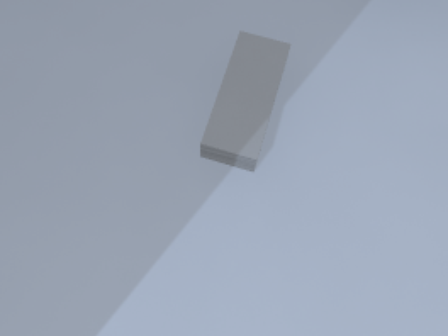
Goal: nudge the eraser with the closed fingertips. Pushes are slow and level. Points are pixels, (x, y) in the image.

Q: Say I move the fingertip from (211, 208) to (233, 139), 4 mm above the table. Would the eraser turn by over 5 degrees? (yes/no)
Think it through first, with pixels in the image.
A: In the image, it goes mostly up.
The center of mass is at (246, 99).
The push's line passes through the center of mass.
Pushing up, through the center of mass, slides it with almost no turn.
Answer: no
